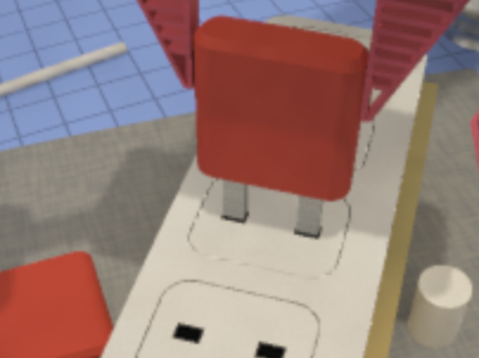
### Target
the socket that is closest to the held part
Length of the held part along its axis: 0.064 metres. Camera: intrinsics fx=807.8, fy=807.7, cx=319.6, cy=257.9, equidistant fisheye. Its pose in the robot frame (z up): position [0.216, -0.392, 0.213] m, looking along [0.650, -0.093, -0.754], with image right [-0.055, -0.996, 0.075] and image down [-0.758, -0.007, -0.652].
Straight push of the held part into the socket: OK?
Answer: Yes. It's lined up and straight, so slide it straight in.
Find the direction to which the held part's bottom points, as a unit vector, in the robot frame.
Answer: [0.00, 0.01, -1.00]
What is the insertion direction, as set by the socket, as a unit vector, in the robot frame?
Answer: [0.00, 0.00, -1.00]
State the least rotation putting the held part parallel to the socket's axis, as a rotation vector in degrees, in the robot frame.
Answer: [0, 0, 0]
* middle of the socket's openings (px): (271, 222)
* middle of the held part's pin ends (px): (271, 221)
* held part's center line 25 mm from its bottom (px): (274, 157)
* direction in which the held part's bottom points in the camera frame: [-0.08, 0.65, 0.75]
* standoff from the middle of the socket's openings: 0.2 mm
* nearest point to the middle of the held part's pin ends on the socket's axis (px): (271, 222)
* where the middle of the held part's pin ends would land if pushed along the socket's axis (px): (271, 222)
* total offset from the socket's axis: 0.3 mm
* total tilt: 0°
